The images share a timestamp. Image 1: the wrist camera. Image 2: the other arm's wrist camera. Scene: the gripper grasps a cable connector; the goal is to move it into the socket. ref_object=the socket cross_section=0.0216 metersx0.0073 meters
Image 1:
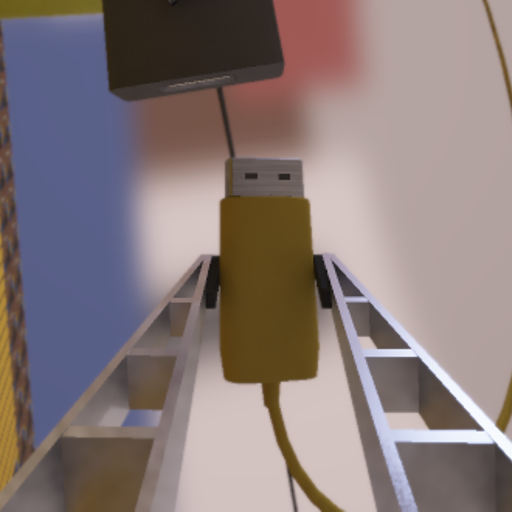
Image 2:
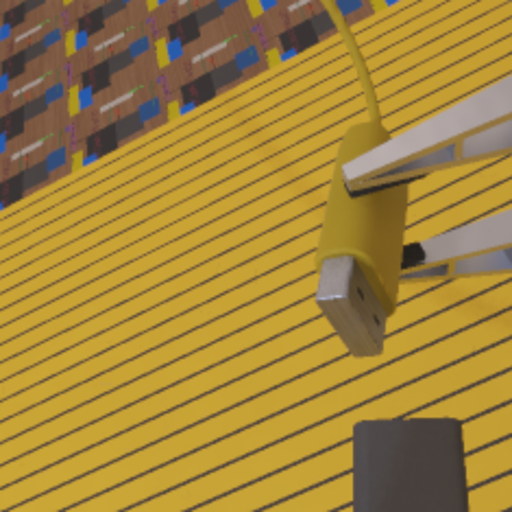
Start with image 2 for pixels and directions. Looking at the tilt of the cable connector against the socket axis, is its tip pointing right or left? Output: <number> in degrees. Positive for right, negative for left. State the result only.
-7
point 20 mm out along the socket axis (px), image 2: (402, 368)
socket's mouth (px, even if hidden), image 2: (406, 458)
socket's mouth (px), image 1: (198, 84)
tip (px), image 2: (350, 329)
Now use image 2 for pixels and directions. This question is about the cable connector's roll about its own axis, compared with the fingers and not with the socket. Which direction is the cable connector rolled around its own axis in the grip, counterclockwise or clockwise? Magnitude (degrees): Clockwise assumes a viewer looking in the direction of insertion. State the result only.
17 deg clockwise
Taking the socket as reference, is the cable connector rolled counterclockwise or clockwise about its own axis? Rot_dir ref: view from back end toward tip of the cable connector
clockwise
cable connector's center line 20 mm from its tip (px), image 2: (361, 255)
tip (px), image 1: (263, 160)
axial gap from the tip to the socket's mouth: 22.6 mm
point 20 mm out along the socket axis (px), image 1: (208, 156)
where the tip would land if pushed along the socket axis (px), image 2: (350, 437)
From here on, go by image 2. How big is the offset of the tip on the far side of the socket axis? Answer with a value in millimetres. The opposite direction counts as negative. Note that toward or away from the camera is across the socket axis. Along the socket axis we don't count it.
-14.0
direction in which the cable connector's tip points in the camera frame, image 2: [-0.12, 0.79, -0.61]
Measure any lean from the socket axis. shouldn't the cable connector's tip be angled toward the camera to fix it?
no
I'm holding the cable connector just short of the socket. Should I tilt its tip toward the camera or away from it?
Away from the camera.
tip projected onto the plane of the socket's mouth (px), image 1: (250, 83)
